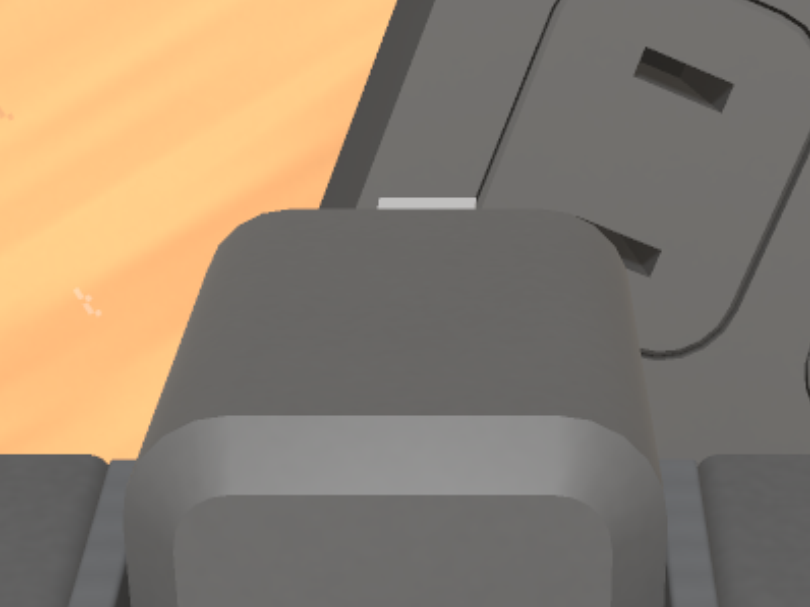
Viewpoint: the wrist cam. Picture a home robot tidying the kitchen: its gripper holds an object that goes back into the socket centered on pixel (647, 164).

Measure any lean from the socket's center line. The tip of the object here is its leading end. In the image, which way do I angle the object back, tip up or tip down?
Tip down
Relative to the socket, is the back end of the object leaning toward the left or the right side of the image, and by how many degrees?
Toward the left side, 5 degrees
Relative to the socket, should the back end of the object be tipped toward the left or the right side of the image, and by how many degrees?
Toward the right side, 5 degrees
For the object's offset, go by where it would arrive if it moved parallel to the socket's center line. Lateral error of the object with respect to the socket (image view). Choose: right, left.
Left
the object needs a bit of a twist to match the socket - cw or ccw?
cw
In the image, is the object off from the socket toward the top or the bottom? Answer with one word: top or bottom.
bottom
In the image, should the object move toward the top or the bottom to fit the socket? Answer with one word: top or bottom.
top
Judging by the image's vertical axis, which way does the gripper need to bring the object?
Up
